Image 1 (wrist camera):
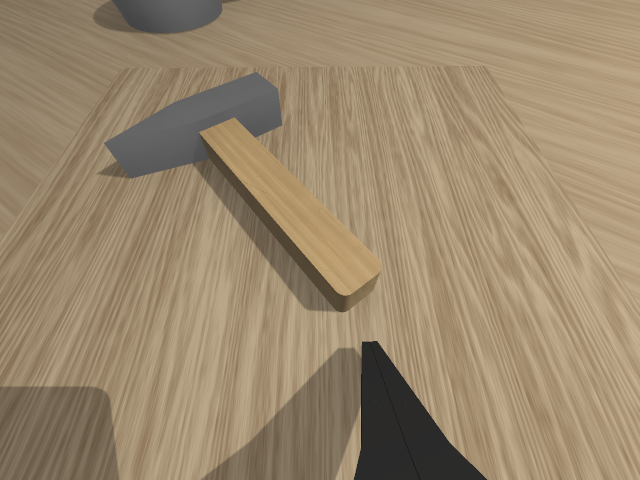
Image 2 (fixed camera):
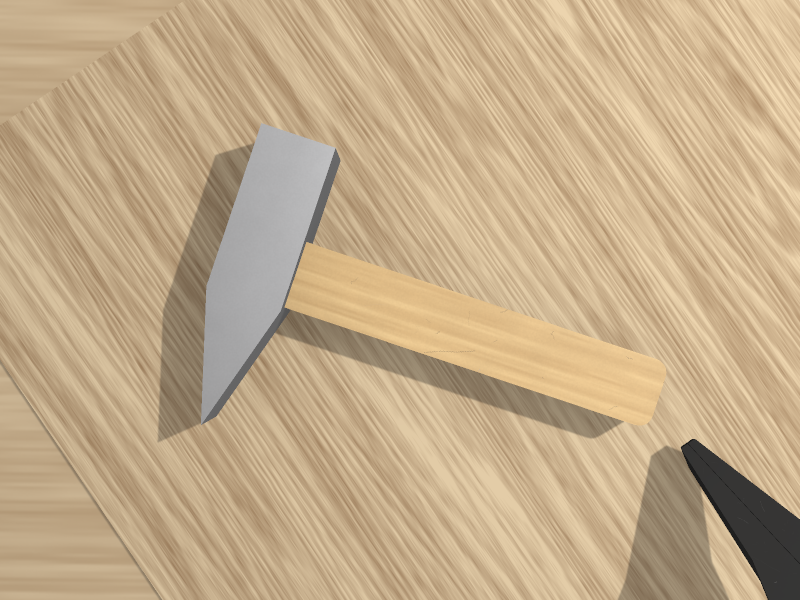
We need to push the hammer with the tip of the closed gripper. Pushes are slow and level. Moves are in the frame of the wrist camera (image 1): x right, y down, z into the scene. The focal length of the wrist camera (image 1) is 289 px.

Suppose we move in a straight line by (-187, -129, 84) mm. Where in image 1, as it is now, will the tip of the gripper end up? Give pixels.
(96, 135)

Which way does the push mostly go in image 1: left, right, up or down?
left

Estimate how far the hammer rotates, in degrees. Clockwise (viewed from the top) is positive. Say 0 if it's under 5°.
21
